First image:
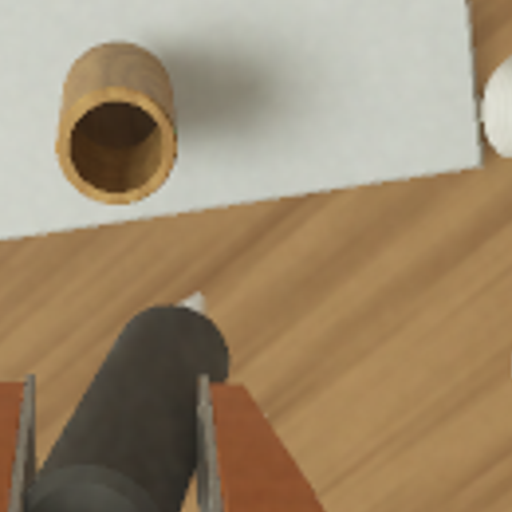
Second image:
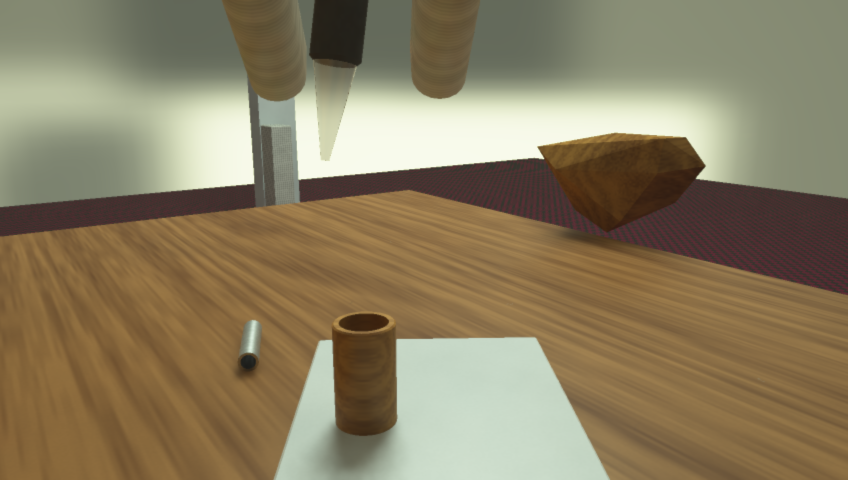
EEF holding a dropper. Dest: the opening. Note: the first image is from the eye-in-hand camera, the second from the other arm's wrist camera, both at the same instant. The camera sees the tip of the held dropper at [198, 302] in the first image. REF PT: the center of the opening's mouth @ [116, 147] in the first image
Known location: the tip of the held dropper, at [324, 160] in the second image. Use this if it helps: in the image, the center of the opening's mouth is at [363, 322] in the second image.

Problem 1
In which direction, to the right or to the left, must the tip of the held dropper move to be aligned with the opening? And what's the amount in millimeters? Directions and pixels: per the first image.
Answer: Left, 8.8 mm
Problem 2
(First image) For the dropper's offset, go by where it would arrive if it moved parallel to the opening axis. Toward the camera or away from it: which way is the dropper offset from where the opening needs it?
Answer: Away
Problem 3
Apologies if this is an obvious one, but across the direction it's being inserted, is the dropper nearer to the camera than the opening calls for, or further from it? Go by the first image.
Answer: further
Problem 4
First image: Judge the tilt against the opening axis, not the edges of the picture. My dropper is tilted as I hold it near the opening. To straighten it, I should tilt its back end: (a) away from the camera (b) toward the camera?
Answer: a
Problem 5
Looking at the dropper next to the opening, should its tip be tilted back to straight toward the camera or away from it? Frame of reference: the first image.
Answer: Its tip should be tilted back toward the camera.
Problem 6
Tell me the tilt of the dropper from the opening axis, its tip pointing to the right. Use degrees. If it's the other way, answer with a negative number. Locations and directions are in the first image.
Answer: +9
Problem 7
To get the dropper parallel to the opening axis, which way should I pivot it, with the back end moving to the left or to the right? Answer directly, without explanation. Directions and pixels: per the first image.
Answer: Right
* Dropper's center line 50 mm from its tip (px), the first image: [125, 460]
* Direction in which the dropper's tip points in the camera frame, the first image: [0.16, -0.29, 0.94]
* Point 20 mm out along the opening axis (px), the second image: [361, 243]
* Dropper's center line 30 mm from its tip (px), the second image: [339, 20]
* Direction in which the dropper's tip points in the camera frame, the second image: [-0.12, 0.99, 0.10]
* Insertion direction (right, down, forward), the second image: [0.00, 0.97, 0.24]
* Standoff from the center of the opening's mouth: 40.7 mm
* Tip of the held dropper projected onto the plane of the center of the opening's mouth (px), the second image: [331, 335]
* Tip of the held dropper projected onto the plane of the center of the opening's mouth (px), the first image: [186, 189]
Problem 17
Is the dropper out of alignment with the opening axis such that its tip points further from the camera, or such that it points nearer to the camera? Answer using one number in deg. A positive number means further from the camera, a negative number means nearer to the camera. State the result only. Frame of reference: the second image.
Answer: -7
